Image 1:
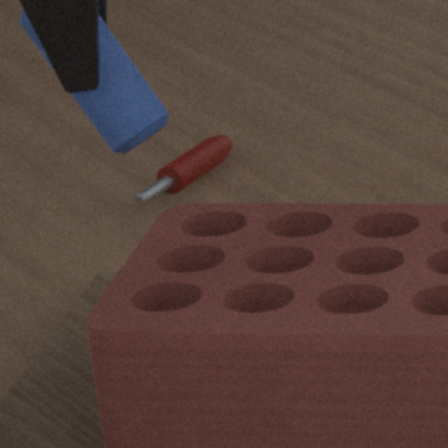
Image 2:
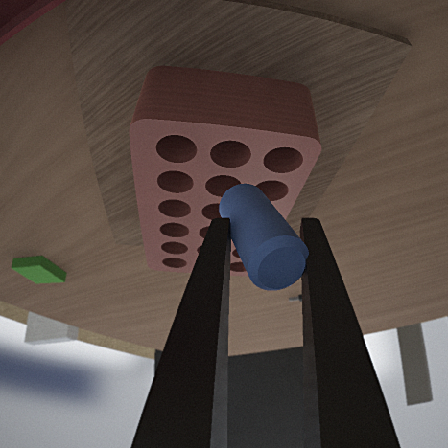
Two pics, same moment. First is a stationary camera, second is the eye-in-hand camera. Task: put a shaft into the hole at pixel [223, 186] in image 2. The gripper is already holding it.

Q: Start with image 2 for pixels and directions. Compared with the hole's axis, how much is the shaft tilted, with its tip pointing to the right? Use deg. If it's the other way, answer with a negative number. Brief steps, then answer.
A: Tip at (241, 203)
30 mm back along its center line: (268, 247)
If it were straight, that would be at (242, 286)
The difference has a component of 23.1 px to the right
At about 3.47 px/mm, that's 23.1 / 3.47 = 6.7 mm
Its tail end leans asin(6.7 / 30) = 13° that way, so its tip points to the left
Final answer: -13

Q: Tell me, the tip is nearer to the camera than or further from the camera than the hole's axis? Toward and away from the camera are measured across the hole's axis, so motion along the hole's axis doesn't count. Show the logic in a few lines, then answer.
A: Image 2: tip at (241, 203), hole at (223, 186)
Image 1: tip at (145, 139), hole at (280, 259)
Let g be the gap along the axis, d the offset away from image 2's camera, and s the offset to the right in image 2
s ≈ 7.1 mm
In image 2 it looks 5.8 mm out along the axis: 0.8 g + 0.6 d - 0.02 s = 5.8
In image 1 it looks -29.1 mm across the axis (right is positive): 0.99 d + 0.12 s = -29.1
Solving: g = 30.1 mm, d = -30.3 mm
Final answer: Nearer

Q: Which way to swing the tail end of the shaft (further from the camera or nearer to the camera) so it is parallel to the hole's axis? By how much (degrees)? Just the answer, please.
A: Further, 33°

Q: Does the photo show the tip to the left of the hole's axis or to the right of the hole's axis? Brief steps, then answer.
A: Tip at (241, 203), hole at (223, 186)
Gap along the axis ≈ 30.0 mm
Pushed straight in, it lands at (241, 141)
Its miss has a component of 16.7 px to the right
Scale that way ≈ 2.34 px/mm
Offset = 16.7 / 2.34 = 7.1 mm
Final answer: Right
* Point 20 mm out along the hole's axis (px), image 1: (272, 183)
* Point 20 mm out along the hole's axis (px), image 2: (222, 223)
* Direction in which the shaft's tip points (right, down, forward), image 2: [-0.30, -0.45, 0.84]
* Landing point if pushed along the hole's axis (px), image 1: (160, 253)
